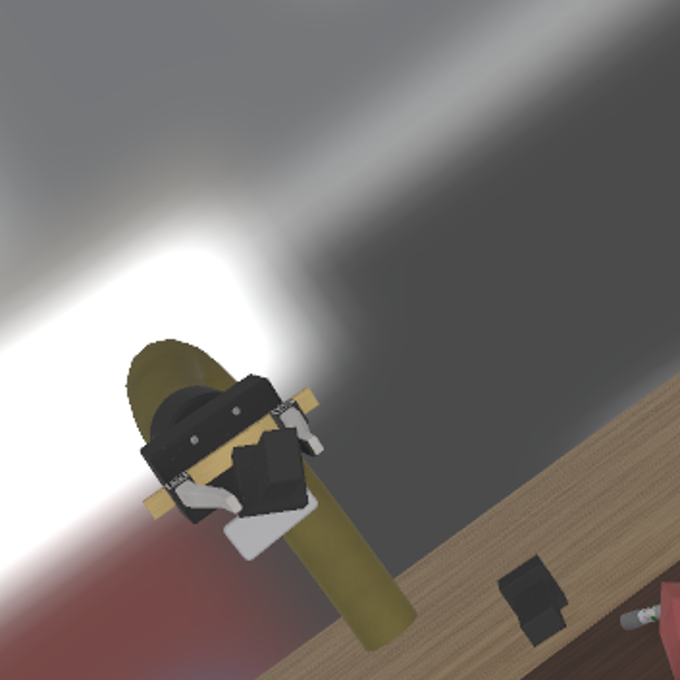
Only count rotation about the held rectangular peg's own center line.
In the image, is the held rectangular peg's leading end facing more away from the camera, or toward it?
toward

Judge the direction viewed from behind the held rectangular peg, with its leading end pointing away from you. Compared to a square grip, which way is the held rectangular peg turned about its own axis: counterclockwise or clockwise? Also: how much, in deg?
counterclockwise, 28 degrees

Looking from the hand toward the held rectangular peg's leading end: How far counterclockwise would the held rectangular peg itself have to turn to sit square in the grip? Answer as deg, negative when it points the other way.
-28
